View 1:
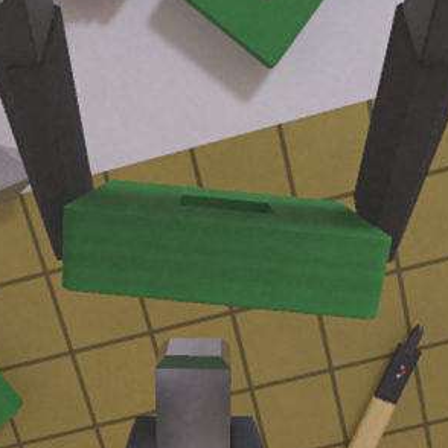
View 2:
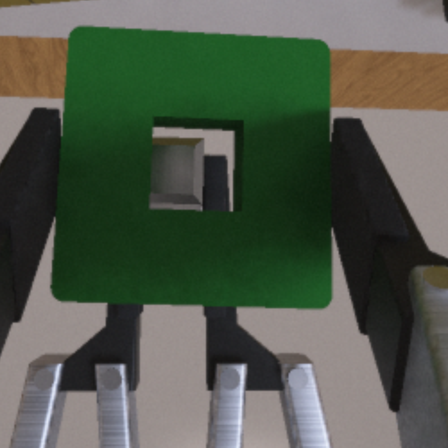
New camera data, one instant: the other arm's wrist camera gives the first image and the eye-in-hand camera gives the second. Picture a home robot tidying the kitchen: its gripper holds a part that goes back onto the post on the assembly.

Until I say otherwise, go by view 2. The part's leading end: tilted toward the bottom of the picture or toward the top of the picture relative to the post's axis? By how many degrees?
0.0°

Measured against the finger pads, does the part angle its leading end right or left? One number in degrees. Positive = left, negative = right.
5.2

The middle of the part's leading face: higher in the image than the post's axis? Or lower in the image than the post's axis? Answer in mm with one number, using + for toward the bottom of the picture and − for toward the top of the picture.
2.1

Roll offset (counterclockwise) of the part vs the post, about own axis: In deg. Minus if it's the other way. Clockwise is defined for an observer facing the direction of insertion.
0.0

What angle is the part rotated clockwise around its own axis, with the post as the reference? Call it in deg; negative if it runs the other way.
0.0

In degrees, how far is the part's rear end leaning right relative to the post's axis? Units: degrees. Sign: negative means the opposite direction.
5.2

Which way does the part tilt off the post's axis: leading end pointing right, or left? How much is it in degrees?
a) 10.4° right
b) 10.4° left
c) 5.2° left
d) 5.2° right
c
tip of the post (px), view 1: [194, 346]
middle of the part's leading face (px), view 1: [219, 271]
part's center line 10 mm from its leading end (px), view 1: [224, 217]
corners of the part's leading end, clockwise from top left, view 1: [108, 236], [329, 257], [380, 321], [58, 290]
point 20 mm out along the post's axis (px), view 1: [194, 245]
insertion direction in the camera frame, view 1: [0.00, 0.95, 0.33]
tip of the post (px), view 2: [170, 169]
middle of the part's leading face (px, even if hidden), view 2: [191, 170]
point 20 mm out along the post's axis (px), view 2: [167, 157]
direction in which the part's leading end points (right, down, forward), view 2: [-0.09, 0.23, 0.97]
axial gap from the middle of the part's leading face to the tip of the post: 15.6 mm
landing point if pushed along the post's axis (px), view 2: [191, 178]
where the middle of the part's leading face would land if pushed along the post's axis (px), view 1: [218, 350]

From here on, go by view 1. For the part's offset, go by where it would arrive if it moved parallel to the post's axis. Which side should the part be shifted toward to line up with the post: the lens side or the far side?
the far side

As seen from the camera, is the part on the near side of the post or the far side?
near

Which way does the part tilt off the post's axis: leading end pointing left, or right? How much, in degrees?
5.2° left

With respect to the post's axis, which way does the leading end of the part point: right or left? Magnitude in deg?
5.2° left
